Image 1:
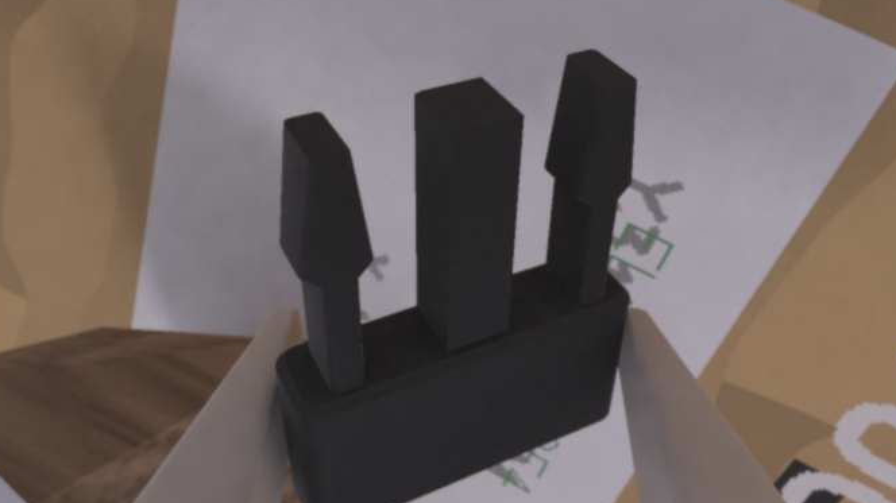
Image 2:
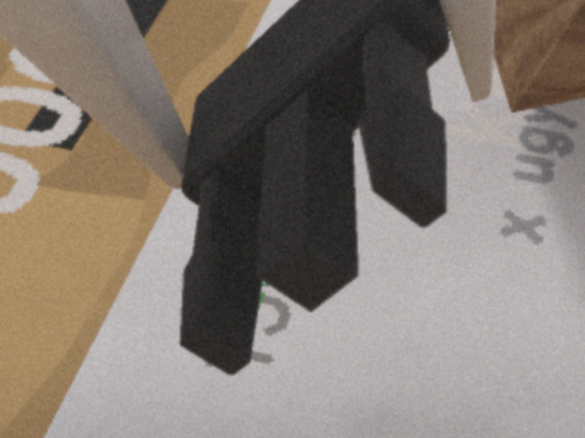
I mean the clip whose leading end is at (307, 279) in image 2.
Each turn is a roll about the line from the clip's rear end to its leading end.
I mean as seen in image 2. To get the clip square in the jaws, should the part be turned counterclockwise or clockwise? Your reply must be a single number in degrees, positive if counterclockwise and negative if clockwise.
-27.3
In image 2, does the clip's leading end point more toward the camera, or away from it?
Toward
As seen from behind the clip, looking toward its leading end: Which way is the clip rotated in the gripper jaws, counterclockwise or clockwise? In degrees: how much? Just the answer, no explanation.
Clockwise, 27.3°
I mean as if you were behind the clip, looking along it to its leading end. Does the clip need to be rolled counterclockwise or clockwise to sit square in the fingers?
Counterclockwise
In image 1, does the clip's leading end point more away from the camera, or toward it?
Toward
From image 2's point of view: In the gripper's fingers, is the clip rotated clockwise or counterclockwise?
Counterclockwise
